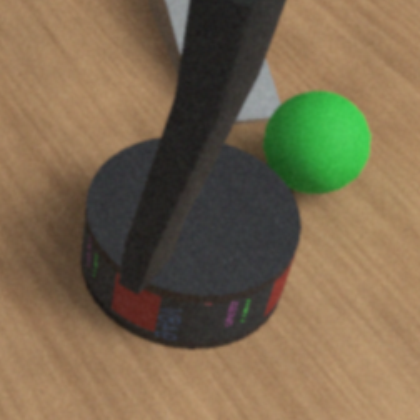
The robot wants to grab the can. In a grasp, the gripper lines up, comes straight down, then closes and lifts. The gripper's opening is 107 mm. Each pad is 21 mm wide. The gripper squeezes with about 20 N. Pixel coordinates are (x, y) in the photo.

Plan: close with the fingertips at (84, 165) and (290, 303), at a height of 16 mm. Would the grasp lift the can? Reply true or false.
true
